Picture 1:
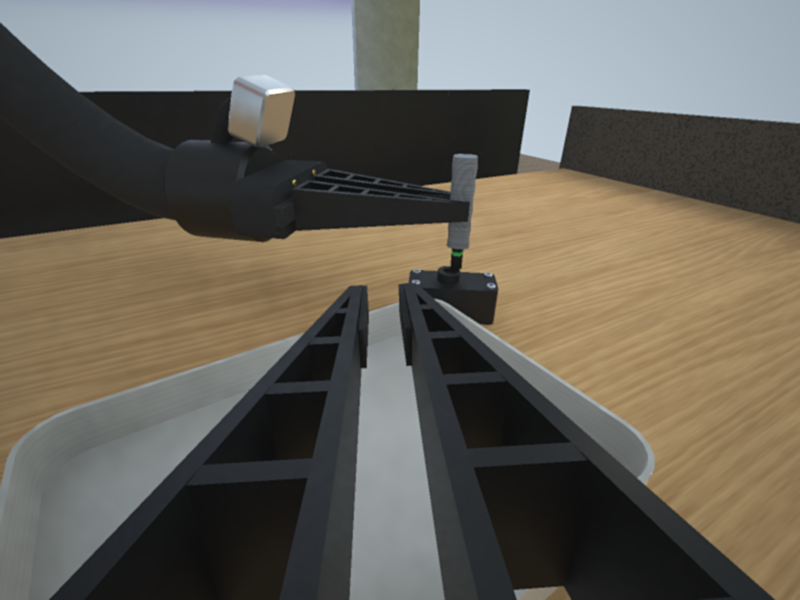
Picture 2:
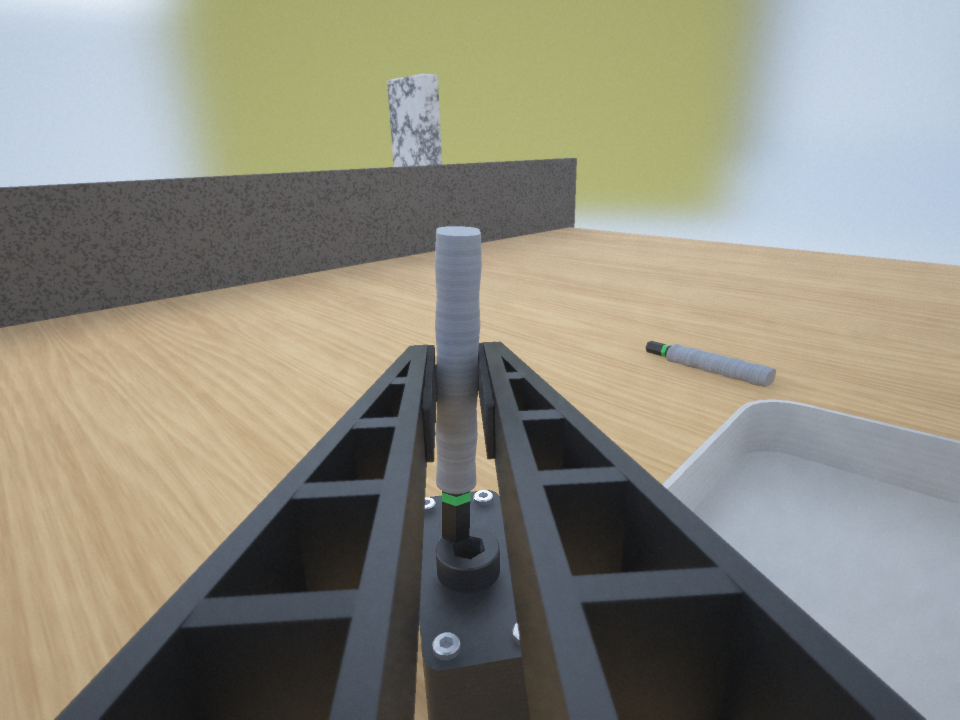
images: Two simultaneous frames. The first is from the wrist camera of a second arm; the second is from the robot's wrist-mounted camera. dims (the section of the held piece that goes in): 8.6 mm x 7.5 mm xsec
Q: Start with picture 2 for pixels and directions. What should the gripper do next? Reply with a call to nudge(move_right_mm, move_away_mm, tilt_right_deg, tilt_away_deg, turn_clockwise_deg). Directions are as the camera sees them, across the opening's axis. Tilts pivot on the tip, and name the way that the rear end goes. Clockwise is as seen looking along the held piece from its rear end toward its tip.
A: nudge(3.1, -4.9, -3, 0, -7)
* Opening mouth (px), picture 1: (448,270)
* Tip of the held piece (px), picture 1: (455,268)
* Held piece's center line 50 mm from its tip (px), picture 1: (461,203)
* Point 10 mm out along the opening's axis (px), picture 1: (449,258)
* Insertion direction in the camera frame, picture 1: [-0.01, 0.87, 0.50]
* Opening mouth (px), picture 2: (467,546)
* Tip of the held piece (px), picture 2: (455,533)
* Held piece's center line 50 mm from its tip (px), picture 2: (457,363)
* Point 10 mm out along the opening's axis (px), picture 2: (466,515)
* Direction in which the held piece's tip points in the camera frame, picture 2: [-0.02, 0.93, 0.36]
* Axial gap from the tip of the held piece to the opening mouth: 0.09 cm
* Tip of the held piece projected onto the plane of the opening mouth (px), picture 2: (455,535)
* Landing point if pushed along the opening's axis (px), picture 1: (455,269)

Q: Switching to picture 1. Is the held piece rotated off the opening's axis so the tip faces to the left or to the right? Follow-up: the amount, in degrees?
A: Right, 0.2 deg
